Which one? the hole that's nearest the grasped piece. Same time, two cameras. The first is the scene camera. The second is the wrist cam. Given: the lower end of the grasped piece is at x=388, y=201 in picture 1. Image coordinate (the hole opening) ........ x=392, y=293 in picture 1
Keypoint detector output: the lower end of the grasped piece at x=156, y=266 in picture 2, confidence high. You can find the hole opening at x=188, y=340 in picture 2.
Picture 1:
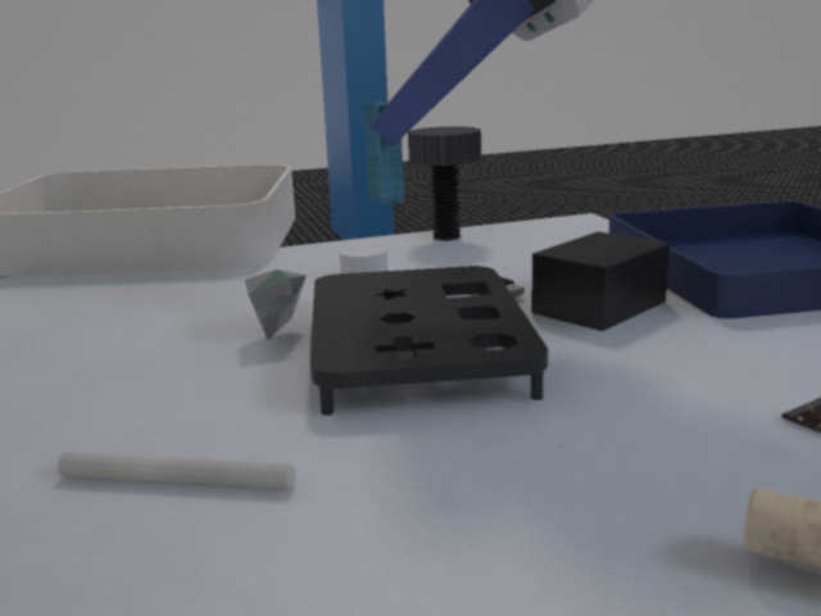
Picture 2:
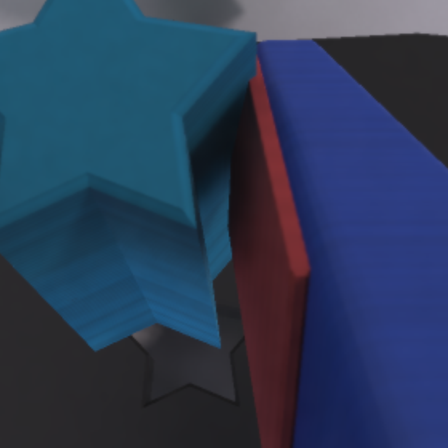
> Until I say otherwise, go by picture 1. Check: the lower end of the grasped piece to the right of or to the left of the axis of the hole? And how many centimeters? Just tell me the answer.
0.0 cm

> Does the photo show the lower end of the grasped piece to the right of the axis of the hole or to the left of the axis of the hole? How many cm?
0.0 cm

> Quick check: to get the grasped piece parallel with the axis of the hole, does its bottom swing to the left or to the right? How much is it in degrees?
0.0 degrees
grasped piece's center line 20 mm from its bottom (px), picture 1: x=386, y=156
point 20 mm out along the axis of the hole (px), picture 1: x=390, y=252
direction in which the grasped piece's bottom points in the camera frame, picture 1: [0.04, 0.95, 0.31]
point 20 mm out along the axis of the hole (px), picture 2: x=177, y=313
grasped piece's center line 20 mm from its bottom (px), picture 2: x=133, y=207
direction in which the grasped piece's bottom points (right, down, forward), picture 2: [0.14, 0.25, 0.96]
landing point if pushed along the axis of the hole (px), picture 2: x=188, y=340
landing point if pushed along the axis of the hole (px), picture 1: x=392, y=293

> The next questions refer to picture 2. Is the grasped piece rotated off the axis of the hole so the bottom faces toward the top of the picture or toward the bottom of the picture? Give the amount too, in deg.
0.0 degrees
